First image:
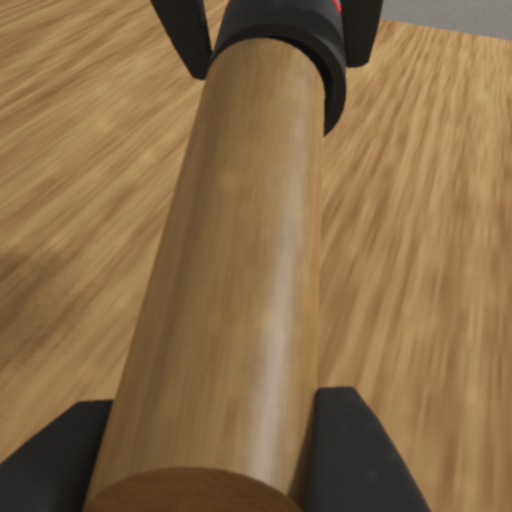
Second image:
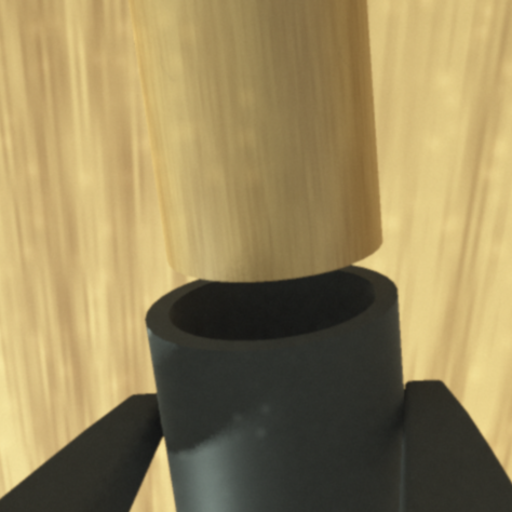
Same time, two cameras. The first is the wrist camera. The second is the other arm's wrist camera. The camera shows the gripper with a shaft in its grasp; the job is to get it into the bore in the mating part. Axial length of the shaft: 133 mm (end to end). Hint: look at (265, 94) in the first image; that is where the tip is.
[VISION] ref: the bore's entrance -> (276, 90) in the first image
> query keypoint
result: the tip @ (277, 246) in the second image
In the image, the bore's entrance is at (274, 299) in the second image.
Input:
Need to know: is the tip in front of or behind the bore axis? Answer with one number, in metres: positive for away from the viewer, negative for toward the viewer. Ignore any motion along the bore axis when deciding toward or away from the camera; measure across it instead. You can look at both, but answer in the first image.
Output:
-0.0029

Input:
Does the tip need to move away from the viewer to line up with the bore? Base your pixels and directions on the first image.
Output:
yes
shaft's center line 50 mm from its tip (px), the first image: (248, 201)
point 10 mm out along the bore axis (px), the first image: (274, 108)
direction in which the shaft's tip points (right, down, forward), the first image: [-0.05, -0.60, 0.80]
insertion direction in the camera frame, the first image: [-0.05, -0.60, 0.80]
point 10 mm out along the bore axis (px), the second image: (267, 236)
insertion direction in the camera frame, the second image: [0.04, 0.95, 0.31]
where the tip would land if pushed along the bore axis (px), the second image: (283, 307)
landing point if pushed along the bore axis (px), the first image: (267, 79)

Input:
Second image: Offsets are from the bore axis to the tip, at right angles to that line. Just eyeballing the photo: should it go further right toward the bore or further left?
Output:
It should go further left.

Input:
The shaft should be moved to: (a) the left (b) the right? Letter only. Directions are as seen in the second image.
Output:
a
